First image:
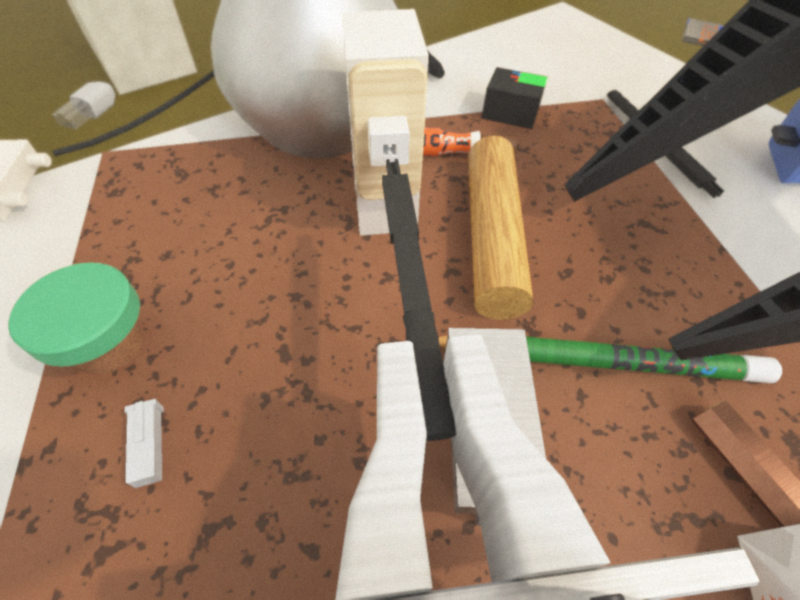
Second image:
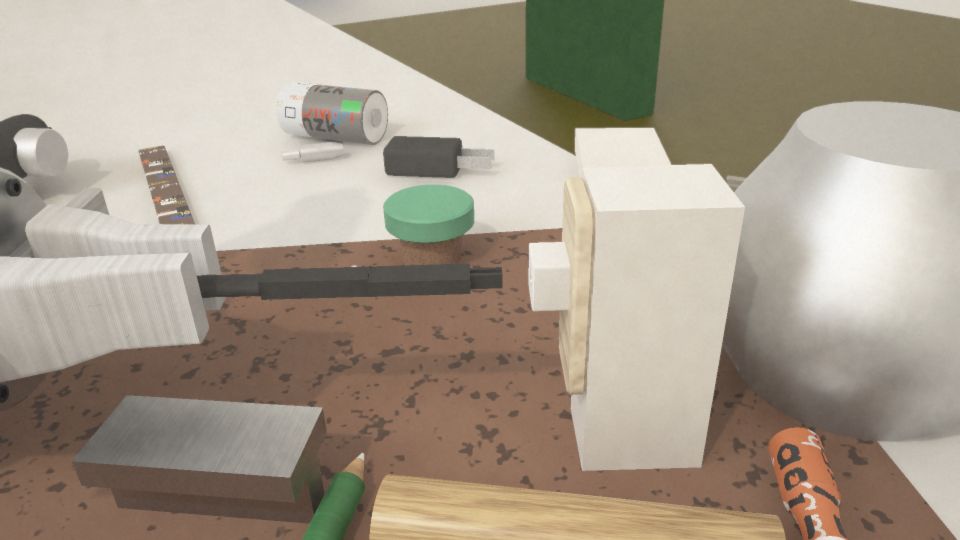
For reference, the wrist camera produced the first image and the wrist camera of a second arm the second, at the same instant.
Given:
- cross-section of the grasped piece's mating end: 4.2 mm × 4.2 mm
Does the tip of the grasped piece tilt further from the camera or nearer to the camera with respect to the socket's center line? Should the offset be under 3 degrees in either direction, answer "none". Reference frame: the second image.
none
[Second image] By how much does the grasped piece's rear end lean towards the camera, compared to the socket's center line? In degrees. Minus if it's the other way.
0
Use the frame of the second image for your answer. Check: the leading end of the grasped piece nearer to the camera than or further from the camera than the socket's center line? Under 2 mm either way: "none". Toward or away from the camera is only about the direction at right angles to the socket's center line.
none
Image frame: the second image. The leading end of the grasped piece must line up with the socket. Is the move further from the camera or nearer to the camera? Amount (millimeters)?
0.0 mm
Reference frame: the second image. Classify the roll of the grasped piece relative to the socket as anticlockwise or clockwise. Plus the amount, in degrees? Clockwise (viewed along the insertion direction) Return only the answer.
0 degrees
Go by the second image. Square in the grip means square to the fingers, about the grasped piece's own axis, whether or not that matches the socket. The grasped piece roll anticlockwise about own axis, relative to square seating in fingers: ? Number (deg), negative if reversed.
0
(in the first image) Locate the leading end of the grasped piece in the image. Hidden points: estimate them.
(392, 163)
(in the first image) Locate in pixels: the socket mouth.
(389, 150)
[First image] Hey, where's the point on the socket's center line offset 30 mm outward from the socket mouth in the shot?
(399, 208)
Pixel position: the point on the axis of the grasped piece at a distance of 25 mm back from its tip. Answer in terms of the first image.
(400, 213)
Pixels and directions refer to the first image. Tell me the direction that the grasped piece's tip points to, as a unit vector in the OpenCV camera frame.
[-0.12, -0.80, 0.58]
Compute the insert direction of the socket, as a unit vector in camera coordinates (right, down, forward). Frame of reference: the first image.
[-0.12, -0.80, 0.58]
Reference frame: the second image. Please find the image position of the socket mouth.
(530, 276)
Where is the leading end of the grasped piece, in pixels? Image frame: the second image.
(502, 277)
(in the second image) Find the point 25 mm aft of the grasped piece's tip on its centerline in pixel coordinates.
(408, 280)
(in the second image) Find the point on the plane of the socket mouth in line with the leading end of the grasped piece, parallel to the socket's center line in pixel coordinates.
(530, 276)
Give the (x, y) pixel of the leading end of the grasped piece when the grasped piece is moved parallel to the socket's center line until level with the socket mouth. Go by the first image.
(389, 150)
